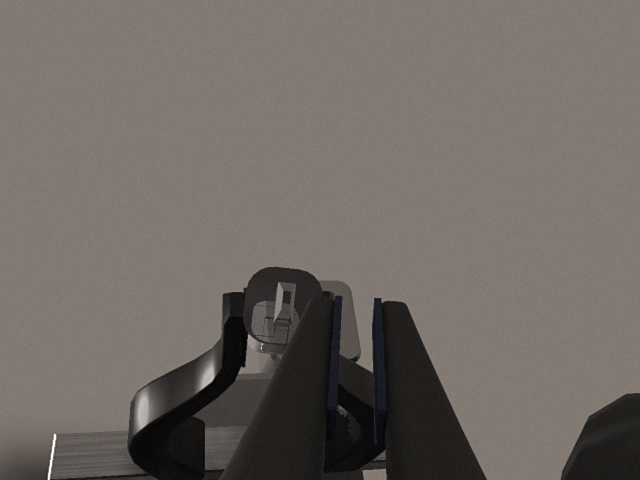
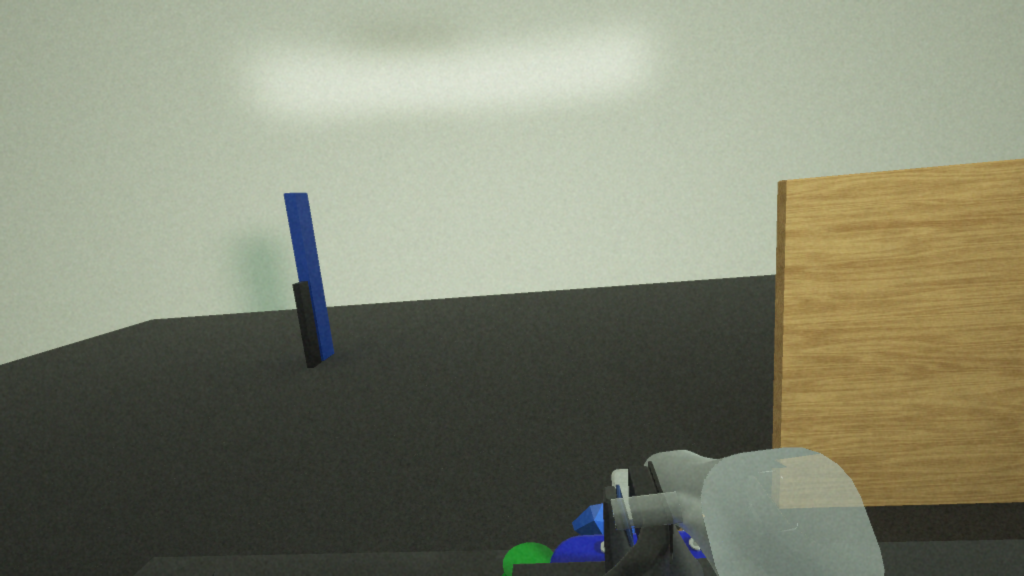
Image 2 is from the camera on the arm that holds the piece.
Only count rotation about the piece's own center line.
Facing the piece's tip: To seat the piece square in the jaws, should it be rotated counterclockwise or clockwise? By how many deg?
8 deg counterclockwise
